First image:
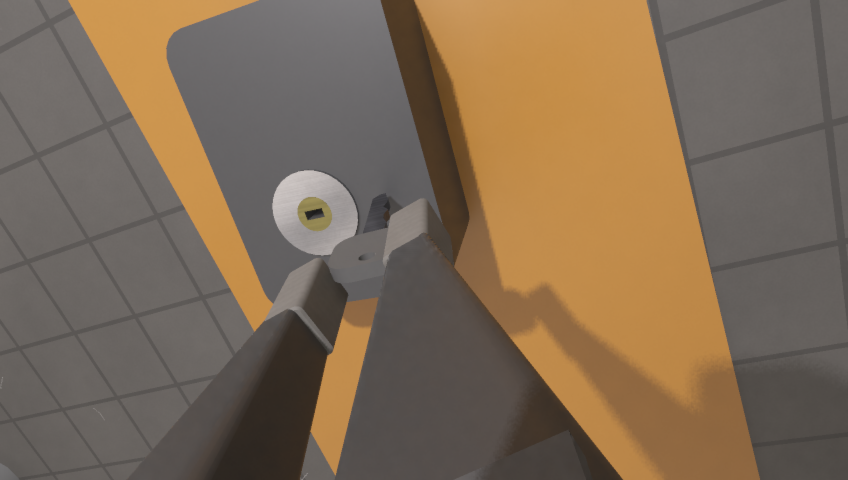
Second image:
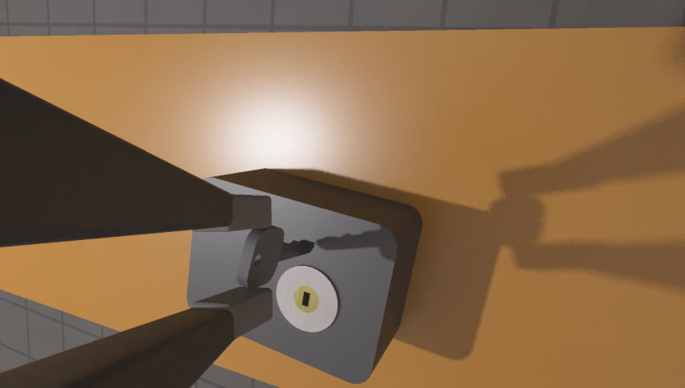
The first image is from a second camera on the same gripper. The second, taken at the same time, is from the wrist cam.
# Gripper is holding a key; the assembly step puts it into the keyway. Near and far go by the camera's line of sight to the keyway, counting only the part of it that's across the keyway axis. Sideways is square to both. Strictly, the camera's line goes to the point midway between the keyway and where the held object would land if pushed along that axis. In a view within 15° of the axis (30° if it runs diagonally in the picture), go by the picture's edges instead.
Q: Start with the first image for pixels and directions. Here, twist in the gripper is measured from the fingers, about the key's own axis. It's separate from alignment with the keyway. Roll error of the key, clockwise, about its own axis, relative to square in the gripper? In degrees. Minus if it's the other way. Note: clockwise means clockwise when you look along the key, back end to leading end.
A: 16.4
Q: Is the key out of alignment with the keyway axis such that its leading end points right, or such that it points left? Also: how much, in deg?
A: 11.3° left
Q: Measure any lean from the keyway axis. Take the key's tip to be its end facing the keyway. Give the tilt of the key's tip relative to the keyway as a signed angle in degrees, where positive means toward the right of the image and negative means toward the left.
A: -11.3°
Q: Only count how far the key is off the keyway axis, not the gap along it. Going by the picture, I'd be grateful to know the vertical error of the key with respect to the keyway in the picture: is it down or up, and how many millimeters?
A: Up, 7.8 mm
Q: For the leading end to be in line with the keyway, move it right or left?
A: Left
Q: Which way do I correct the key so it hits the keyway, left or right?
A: left
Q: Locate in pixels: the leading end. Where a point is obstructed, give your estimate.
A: (384,197)
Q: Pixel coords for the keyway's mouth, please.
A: (314,214)
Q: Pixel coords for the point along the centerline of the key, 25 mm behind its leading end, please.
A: (377,226)
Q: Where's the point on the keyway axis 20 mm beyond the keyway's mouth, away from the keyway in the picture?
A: (288,237)
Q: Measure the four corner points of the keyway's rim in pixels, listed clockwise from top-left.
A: (304,211), (321,207), (324,216), (307,220)
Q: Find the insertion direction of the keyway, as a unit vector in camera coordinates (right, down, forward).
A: [0.20, -0.38, 0.90]
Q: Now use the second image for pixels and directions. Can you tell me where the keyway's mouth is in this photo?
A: (306,299)
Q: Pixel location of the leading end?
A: (311,244)
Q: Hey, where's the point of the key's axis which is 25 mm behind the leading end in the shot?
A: (285,250)
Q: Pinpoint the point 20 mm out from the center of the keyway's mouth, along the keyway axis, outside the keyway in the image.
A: (281,318)
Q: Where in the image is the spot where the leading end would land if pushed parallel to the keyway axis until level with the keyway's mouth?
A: (313,243)
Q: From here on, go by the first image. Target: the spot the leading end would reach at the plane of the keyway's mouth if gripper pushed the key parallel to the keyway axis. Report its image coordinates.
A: (385,196)
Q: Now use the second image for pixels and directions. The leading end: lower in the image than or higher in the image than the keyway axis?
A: Higher
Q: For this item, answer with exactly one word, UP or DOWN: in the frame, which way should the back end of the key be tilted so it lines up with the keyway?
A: DOWN
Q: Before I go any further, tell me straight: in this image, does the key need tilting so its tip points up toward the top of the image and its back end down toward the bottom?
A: Yes
